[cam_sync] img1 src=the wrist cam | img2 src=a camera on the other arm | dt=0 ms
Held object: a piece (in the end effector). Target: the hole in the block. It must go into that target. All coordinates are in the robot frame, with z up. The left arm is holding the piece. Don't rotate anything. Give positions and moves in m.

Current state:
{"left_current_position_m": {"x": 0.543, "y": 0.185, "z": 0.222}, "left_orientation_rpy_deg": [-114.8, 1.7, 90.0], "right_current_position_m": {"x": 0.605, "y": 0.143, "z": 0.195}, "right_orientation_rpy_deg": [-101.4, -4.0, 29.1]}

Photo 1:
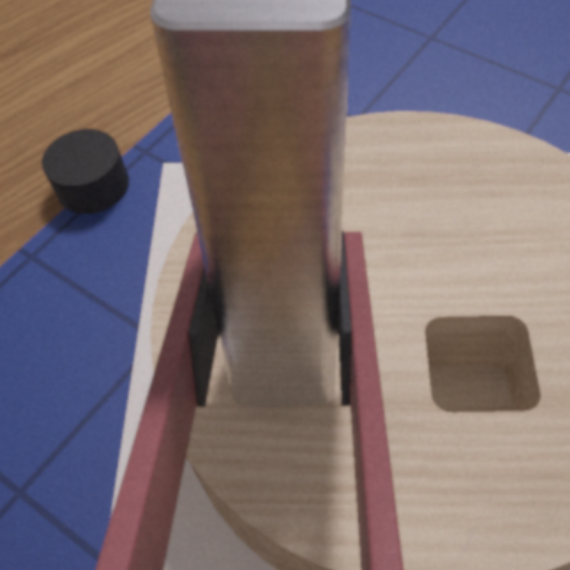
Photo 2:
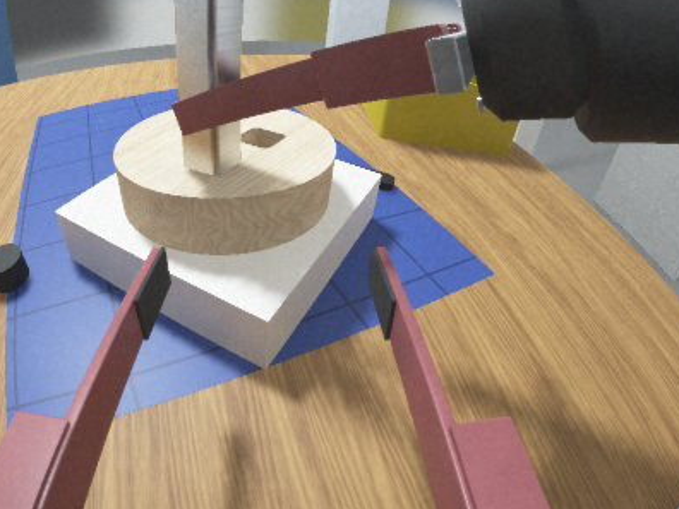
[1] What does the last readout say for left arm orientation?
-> [-114.8, 1.7, 90.0]
